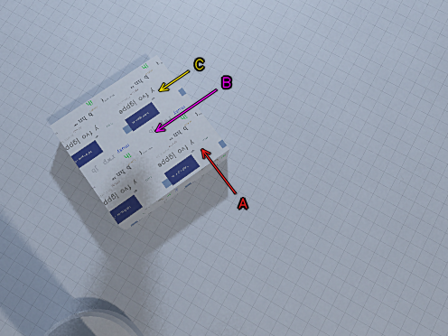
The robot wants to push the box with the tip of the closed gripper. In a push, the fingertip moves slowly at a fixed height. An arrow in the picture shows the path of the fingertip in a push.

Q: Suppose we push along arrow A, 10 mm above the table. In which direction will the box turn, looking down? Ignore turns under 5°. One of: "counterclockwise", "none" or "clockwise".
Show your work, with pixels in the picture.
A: The push goes from (235, 193) to (202, 150).
In the picture, it goes mostly up.
The center of mass is at (141, 142).
The push's line passes right of the center of mass.
Pushing up, right of the center of mass, turns it counterclockwise.
Answer: counterclockwise
